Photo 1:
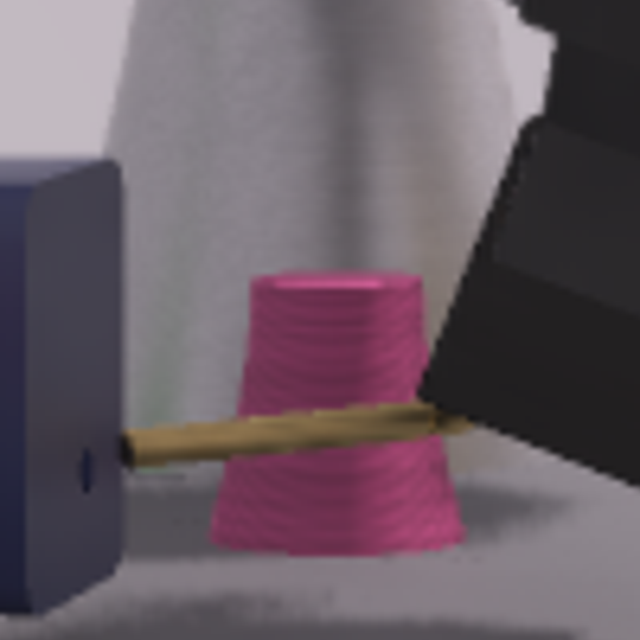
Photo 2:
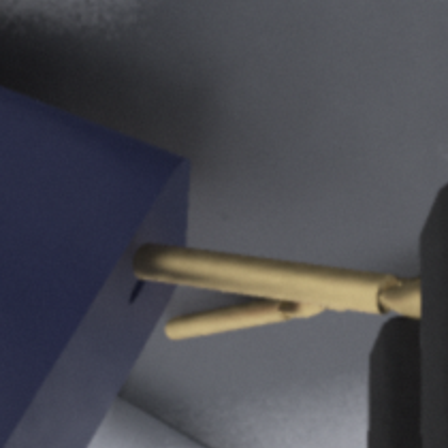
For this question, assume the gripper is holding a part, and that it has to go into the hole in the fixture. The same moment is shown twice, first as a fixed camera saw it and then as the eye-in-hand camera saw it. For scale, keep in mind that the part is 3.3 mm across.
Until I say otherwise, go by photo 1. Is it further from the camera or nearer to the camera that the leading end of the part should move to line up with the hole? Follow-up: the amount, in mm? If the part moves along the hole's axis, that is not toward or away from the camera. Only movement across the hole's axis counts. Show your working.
Photo 1: leading end at [122, 450], hole at [86, 471]
Photo 2: leading end at [143, 260], hole at [139, 285]
Let g be the gap along the axis, d the offset away from photo 1's camera, and s the offset downward in photo 1
s ≈ -1.8 mm
In photo 1 it looks 2.9 mm out along the axis: 0.97 g + 0.25 d = 2.9
In photo 2 it looks -2.2 mm across the axis (down is positive): -0.47 d - 0.88 s = -2.2
Solving: g = 0.9 mm, d = 8.1 mm
So: Nearer, 8.1 mm
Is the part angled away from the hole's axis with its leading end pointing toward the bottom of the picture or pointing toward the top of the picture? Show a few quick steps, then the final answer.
Leading end at [122, 450]
20 mm back along its center line: [354, 426]
If it were straight, that would be at [365, 456]
The difference has a component of 29.6 px toward the top of the picture
At about 12.22 px/mm, that's 29.6 / 12.22 = 2.4 mm
Its tail end leans asin(2.4 / 20) = 7° that way, so its leading end points toward the bottom of the picture
So: Down
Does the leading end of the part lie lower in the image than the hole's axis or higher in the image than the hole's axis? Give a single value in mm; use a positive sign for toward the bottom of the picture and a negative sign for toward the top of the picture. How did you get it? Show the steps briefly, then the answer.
Leading end at [122, 450], hole at [86, 471]
Gap along the axis ≈ 0.9 mm
Pushed straight in, it lands at [112, 449]
Its miss has a component of 22.0 px toward the top of the picture
Scale that way ≈ 12.23 px/mm
Offset = 22.0 / 12.23 = 1.8 mm
So: -1.8
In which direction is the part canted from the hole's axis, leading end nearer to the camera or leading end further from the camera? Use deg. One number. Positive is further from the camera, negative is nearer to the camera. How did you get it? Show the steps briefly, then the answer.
If it were straight, the part would be seen about 76° from end-on
It's seen about 109° from end-on
Its tail end leans 109 - 76 = 33° further from the camera, so its leading end points nearer to the camera
So: -33
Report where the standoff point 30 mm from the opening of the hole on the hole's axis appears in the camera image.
[458, 481]
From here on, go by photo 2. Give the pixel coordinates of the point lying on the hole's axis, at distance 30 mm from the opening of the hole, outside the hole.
[427, 392]
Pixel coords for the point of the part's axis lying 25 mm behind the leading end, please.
[375, 292]
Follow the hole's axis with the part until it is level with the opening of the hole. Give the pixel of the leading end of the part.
[134, 256]
